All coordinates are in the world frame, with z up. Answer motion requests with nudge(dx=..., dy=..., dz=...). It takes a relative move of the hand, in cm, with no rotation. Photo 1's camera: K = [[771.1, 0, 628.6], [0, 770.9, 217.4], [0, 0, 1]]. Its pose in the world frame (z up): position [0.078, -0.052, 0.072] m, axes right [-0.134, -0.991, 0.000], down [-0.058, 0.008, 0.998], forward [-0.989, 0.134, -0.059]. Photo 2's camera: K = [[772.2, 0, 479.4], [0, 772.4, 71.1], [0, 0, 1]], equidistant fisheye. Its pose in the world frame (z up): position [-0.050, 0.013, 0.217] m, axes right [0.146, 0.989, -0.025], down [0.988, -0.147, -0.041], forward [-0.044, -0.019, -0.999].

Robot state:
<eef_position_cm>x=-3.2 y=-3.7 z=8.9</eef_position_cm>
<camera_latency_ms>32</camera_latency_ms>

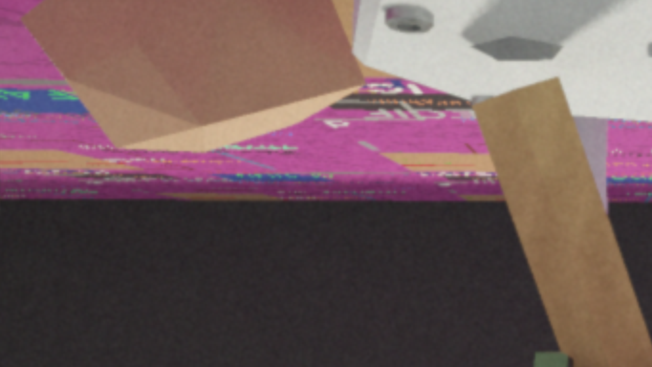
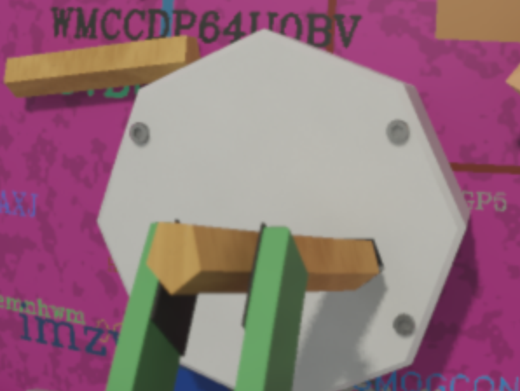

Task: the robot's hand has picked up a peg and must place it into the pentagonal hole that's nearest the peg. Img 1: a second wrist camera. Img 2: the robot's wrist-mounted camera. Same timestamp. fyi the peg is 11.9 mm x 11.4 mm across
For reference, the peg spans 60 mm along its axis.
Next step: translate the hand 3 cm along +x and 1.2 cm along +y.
nudge(dx=3.0, dy=1.2, dz=0.0)
